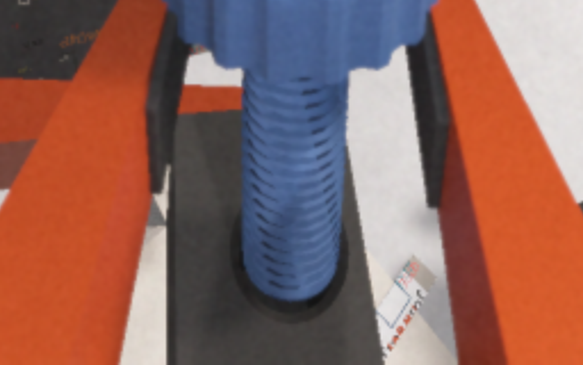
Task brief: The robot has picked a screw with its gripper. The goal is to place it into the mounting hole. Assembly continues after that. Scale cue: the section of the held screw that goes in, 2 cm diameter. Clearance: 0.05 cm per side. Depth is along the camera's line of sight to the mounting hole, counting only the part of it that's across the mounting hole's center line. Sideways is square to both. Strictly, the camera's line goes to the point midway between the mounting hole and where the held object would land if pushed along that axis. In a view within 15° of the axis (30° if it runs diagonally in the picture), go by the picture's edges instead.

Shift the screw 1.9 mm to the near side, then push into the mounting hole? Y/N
No. That move goes the wrong way. Swing the screw's rear end 12.2° right and 14.6° to the near side, pivoting on its leading end. Move the screw 1.9 mm to the far side. Then push it straight in.
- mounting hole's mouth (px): (289, 247)
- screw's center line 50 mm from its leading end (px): (295, 60)
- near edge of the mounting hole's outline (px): (269, 304)
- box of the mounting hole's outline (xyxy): [239, 190, 339, 310]
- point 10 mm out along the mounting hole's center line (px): (295, 230)
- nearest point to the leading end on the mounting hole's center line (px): (292, 240)
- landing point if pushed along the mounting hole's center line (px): (288, 258)
